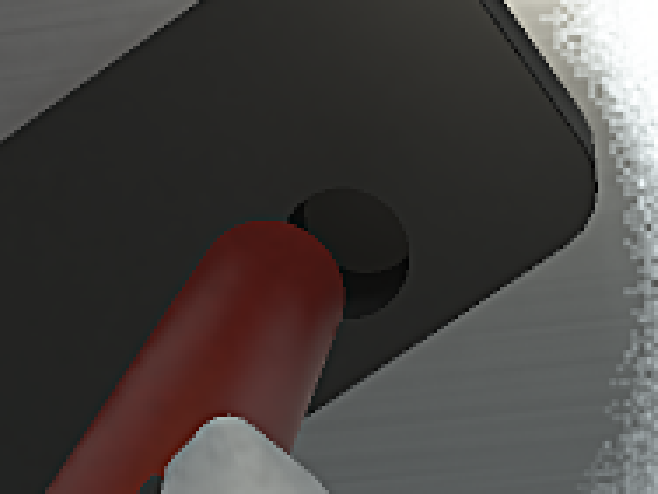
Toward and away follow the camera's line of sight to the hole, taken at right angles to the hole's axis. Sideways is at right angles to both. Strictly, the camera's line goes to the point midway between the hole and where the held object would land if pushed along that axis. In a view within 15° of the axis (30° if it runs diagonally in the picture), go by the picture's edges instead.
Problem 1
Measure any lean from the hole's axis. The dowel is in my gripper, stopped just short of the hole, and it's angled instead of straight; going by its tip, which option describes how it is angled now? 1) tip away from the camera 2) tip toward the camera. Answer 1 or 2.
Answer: 2

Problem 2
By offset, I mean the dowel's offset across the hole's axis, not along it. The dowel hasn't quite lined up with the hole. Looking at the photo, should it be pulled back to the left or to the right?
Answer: It should be pulled back to the right.

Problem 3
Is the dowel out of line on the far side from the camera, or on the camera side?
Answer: On the camera side, 1 mm.

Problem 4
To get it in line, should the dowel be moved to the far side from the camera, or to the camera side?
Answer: To the far side from the camera, 1 mm.
